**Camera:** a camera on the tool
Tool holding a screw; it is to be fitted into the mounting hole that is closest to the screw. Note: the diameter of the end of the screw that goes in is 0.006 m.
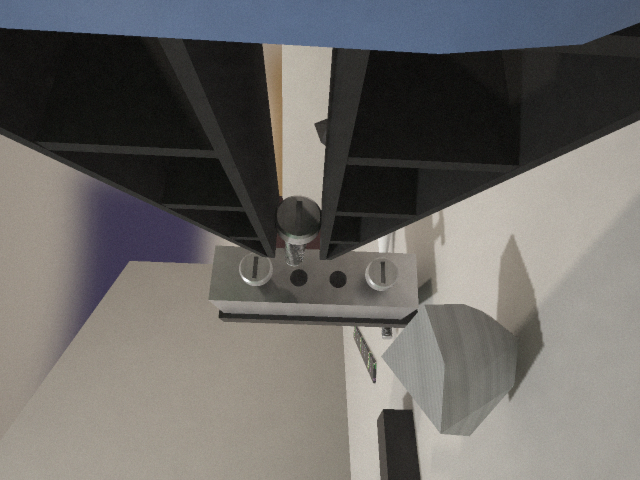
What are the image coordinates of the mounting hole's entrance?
(298, 277)
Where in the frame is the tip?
(294, 257)
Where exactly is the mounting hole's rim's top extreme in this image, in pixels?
(299, 269)
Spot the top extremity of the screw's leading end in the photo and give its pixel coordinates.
(294, 248)
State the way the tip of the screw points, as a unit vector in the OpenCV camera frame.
[-0.11, 0.36, 0.93]
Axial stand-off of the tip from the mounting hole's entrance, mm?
Unclear from nearly end-on: probably 25 to 42 mm. A side view would settle it.
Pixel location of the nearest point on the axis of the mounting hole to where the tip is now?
(297, 255)
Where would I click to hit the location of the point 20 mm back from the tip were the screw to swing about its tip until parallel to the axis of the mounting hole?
(291, 235)
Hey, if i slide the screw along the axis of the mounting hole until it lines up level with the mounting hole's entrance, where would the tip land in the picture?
(296, 279)
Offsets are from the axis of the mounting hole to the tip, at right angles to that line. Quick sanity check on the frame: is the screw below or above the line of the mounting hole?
Below
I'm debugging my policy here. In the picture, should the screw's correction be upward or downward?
Upward
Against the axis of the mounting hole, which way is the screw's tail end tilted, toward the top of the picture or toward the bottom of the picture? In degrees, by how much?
1° up
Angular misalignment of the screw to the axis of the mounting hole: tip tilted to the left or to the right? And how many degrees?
4° left
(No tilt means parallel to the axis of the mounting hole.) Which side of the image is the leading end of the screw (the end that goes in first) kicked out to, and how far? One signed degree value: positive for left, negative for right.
4°
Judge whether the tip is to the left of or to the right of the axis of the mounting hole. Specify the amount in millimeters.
0.9 mm left
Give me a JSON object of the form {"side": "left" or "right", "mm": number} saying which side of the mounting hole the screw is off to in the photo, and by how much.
{"side": "left", "mm": 0.9}
